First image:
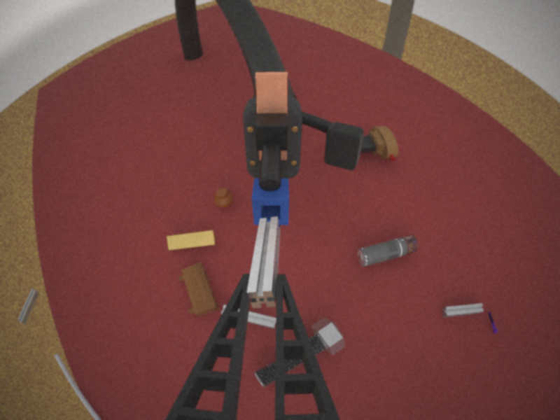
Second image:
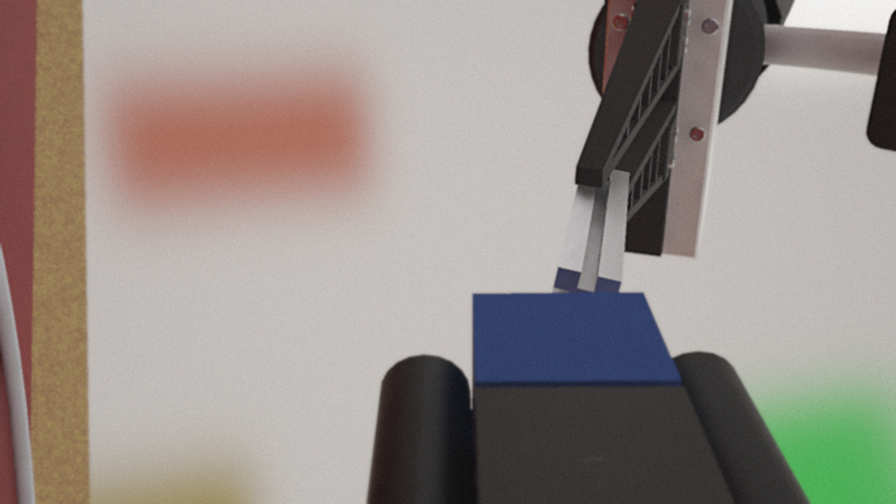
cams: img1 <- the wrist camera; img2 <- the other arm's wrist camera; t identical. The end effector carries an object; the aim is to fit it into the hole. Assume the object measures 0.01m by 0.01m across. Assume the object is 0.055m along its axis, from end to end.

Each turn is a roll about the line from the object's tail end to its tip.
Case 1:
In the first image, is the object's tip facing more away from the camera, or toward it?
Away

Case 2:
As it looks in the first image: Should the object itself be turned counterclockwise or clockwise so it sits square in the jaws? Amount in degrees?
Clockwise, 9 degrees
